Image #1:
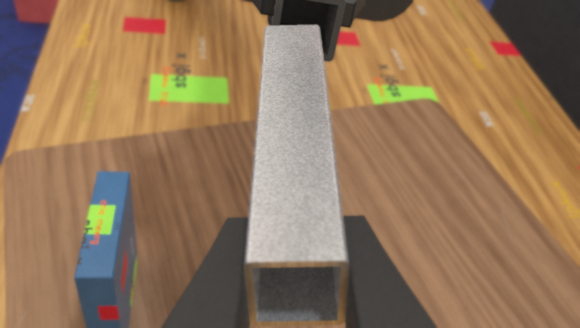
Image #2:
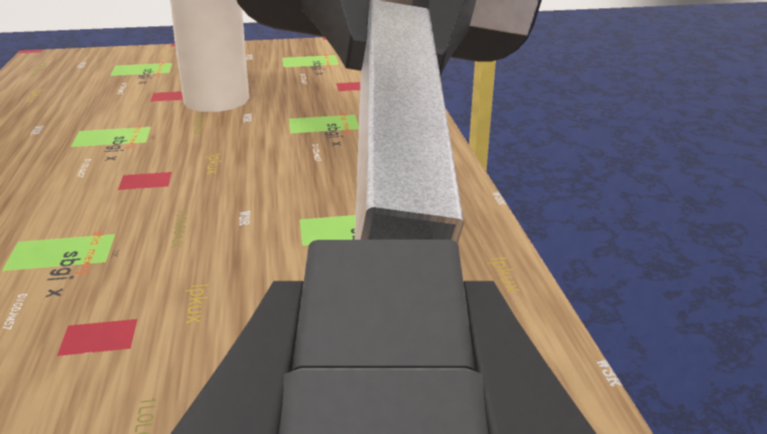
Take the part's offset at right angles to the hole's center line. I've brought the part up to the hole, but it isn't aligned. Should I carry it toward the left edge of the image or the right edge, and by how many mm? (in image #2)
The left edge, 3.6 mm
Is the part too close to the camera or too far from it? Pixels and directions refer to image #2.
Too far
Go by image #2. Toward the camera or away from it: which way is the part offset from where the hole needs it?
Away
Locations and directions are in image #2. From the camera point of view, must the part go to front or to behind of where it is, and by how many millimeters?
To front, 2.6 mm
